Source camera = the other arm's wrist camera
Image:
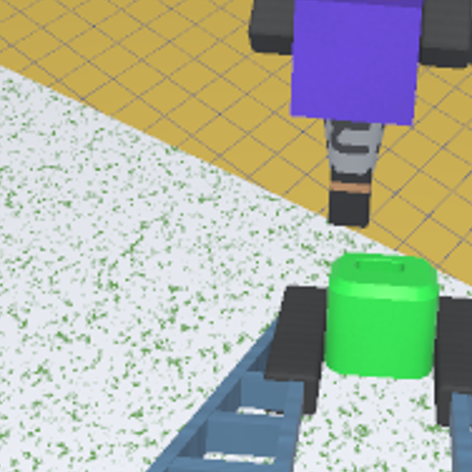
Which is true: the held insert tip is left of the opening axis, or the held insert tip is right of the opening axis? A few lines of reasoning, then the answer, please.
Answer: Tip at (348, 223), opening at (379, 265)
Gap along the axis ≈ 3.8 mm
Pushed straight in, it lands at (347, 242)
Its miss has a component of 34.1 px left
Scale that way ≈ 5.78 px/mm
Offset = 34.1 / 5.78 = 5.9 mm
Final answer: left
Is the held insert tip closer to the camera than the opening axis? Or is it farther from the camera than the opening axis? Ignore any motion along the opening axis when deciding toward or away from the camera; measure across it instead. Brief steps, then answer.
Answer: Tip at (348, 223), opening at (379, 265)
Gap along the axis ≈ 3.8 mm
Pushed straight in, it lands at (347, 242)
Its miss has a component of 20.4 px farther from the camera
Scale that way ≈ 2.69 px/mm
Offset = 20.4 / 2.69 = 7.6 mm
Final answer: farther
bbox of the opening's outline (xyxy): [355, 258, 404, 272]
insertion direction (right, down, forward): [-0.06, 0.97, 0.25]
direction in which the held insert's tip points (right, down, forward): [-0.06, 0.97, 0.25]
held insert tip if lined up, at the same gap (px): (381, 245)
